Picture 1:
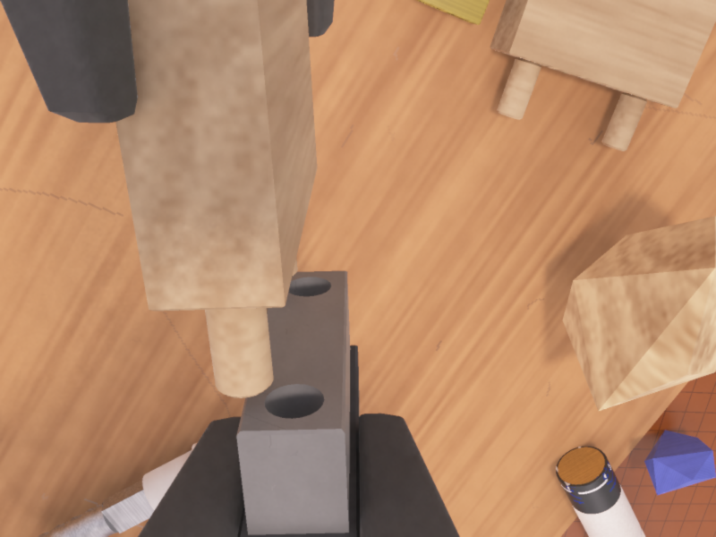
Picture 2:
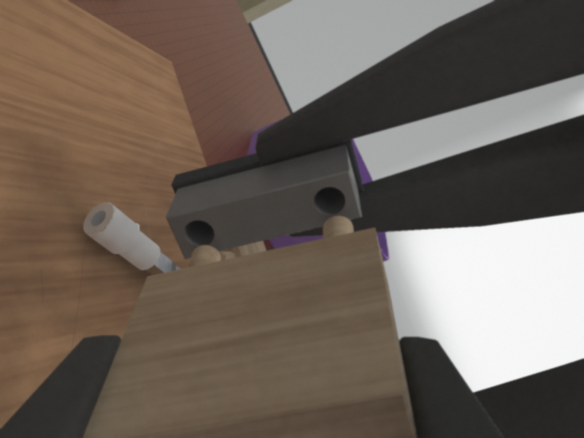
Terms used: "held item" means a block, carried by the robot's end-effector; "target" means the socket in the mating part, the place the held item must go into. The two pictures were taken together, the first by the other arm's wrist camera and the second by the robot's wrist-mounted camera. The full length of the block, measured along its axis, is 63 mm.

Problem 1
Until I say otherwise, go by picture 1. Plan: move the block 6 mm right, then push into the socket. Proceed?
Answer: Yes. It's already straight, so go ahead.

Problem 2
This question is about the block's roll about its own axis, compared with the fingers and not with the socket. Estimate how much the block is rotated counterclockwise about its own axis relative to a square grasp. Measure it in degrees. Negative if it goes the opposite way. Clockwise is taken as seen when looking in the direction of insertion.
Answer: 15
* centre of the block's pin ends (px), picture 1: [262, 321]
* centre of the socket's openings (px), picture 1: [302, 335]
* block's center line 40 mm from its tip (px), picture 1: [233, 44]
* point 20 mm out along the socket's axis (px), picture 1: [294, 211]
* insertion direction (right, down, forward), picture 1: [0.03, 0.91, 0.42]
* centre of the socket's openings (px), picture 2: [263, 217]
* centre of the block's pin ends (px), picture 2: [271, 242]
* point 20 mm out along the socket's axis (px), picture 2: [257, 261]
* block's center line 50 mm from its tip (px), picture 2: [254, 391]
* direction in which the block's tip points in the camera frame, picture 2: [0.03, -0.50, 0.86]
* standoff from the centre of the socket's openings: 3 mm
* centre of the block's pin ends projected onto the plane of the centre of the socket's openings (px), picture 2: [271, 236]
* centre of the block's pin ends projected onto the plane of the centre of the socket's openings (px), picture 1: [264, 337]
